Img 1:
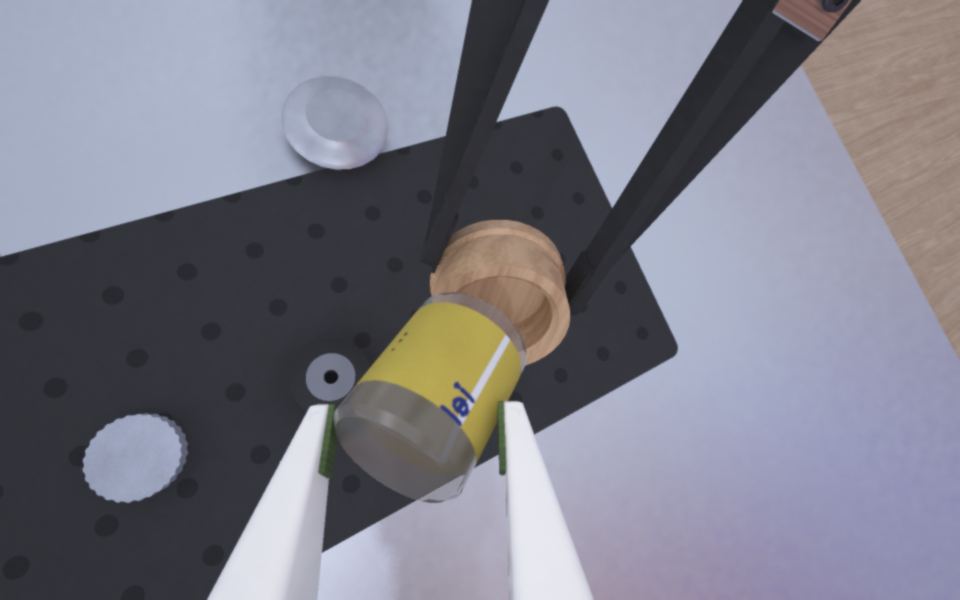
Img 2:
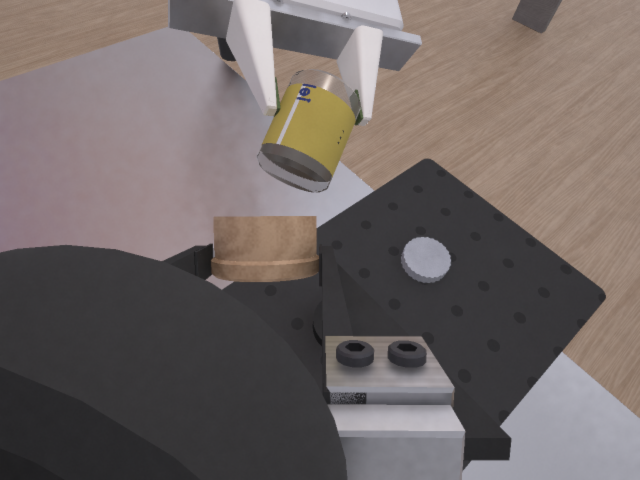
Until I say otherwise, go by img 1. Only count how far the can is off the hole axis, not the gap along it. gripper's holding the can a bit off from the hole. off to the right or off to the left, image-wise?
to the left
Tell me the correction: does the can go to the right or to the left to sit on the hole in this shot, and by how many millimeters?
To the right, 8.4 millimeters
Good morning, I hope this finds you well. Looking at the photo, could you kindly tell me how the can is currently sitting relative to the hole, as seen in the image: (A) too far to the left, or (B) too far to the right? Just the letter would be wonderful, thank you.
A
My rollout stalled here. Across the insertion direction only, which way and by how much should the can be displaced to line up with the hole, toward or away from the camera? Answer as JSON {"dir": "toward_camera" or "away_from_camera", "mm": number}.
{"dir": "away_from_camera", "mm": 11.4}
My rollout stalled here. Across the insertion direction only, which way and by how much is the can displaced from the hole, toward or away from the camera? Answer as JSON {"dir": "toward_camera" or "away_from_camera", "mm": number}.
{"dir": "toward_camera", "mm": 11.4}
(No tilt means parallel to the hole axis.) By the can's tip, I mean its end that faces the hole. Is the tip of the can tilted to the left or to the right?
The tip is tilted to the right.
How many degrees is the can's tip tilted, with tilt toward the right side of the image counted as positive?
25°
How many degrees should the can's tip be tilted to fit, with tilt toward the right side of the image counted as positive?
-25°
